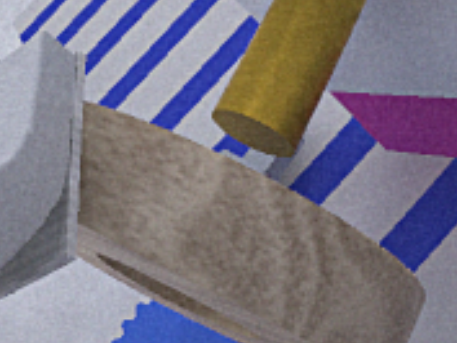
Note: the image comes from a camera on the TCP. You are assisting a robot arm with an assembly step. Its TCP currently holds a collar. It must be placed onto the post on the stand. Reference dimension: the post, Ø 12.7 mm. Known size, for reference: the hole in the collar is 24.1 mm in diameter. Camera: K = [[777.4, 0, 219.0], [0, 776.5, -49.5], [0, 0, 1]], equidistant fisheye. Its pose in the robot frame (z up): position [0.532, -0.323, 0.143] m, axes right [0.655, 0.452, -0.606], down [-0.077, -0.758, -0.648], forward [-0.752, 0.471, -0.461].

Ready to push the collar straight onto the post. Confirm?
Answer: Yes. It's lined up and straight, so push it straight on.
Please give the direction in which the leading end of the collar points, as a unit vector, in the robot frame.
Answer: [0.00, 1.00, 0.00]
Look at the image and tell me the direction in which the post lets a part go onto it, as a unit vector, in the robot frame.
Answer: [0.00, 1.00, 0.00]
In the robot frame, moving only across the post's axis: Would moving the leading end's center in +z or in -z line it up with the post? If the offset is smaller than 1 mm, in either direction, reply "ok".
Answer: +z
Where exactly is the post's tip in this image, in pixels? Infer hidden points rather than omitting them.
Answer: [252, 134]
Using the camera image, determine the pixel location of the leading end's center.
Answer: [221, 215]
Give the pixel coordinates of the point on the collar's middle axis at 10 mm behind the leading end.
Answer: [186, 280]
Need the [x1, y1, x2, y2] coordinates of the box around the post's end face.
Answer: [211, 109, 294, 157]
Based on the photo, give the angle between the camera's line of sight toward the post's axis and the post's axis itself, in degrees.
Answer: 73
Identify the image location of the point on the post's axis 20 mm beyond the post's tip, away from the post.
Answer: [184, 261]
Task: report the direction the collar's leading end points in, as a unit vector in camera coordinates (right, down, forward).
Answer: [0.45, -0.76, 0.47]
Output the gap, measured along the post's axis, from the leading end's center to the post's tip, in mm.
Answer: 12.0
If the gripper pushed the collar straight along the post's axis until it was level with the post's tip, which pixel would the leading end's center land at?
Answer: [260, 141]
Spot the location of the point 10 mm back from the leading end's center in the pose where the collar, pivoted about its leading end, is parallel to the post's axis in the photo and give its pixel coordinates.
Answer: [186, 280]
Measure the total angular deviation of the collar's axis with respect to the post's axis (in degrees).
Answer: 0
